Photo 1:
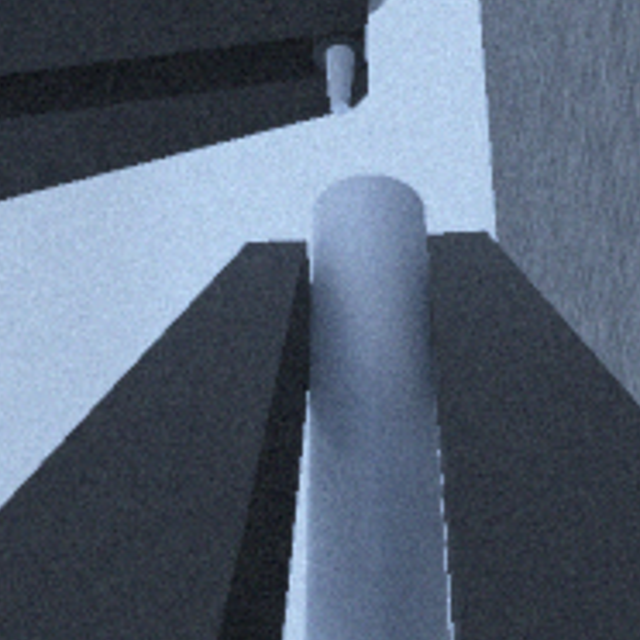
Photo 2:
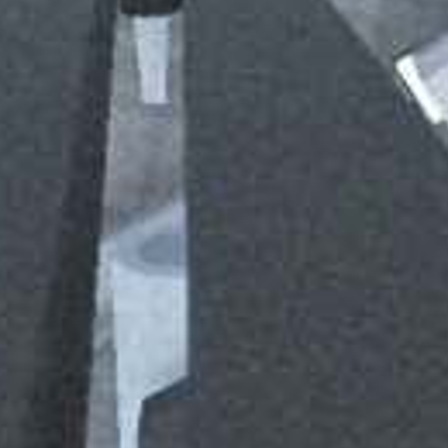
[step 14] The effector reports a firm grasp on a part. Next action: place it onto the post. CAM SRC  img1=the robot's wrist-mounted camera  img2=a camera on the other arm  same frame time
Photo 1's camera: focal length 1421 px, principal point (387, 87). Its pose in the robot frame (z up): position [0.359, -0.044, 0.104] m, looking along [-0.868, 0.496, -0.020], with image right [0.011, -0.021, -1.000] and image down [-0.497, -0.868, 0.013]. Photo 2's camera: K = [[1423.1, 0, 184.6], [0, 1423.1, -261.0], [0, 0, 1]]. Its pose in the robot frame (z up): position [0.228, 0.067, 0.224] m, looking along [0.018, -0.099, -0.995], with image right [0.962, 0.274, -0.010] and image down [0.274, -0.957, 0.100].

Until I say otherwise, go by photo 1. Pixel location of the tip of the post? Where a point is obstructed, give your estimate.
(339, 108)
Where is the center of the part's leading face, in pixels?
(368, 211)
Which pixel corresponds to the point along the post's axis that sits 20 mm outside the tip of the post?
(339, 263)
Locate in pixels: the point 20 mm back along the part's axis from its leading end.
(372, 394)
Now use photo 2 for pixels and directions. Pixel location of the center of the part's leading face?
(170, 248)
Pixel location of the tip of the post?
(154, 100)
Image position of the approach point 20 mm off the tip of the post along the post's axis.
(163, 323)
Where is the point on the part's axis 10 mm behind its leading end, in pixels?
(174, 356)
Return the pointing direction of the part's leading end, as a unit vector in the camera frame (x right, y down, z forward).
[-0.04, -0.99, -0.10]
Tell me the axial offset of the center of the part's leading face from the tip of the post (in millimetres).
14.5 mm
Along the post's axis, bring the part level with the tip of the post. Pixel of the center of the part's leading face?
(163, 88)
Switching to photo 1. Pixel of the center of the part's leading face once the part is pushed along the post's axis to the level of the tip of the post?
(366, 102)
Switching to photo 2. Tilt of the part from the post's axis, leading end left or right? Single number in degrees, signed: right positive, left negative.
0
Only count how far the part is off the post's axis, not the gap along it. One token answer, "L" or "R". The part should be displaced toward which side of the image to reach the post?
L
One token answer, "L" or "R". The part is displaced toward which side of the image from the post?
R
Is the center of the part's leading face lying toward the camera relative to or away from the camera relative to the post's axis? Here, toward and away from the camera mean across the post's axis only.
away
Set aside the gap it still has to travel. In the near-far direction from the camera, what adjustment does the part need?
Move it nearer the camera.
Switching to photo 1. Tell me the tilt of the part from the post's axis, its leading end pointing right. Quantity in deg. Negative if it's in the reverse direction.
0
